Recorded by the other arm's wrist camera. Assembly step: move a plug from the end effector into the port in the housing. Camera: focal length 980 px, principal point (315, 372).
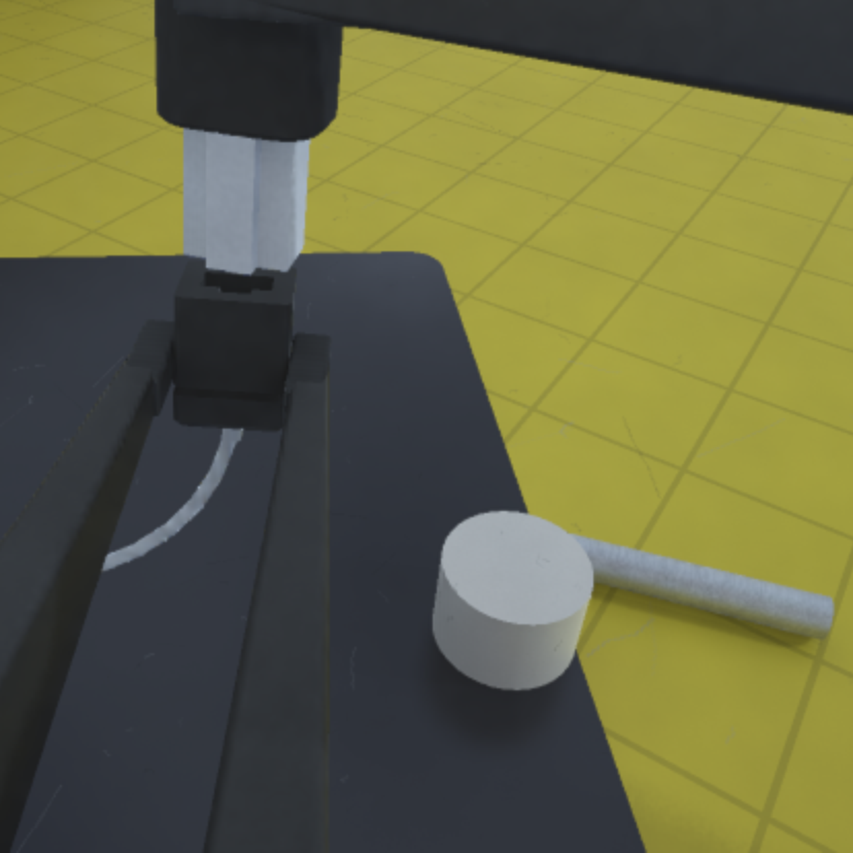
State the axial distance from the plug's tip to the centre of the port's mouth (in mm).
22
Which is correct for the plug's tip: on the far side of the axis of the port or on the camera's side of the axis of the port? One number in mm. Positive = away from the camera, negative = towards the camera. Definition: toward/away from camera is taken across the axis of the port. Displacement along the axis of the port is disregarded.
-52
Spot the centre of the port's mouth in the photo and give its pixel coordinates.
(238, 281)
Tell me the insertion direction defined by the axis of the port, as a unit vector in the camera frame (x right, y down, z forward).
[-0.07, 0.90, 0.42]
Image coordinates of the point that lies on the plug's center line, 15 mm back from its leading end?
(248, 118)
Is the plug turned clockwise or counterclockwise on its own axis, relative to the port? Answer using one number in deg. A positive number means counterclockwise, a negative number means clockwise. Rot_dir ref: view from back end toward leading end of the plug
-13
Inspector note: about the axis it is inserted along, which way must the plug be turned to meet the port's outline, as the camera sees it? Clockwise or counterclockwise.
counterclockwise
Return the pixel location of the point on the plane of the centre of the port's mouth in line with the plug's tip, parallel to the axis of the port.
(237, 431)
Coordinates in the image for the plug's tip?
(244, 252)
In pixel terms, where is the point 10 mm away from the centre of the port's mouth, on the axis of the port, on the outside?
(240, 223)
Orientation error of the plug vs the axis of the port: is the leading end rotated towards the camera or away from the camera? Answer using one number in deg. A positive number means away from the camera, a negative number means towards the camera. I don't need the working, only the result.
+6
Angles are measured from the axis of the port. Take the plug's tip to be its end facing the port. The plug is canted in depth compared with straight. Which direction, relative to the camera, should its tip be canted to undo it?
Toward the camera
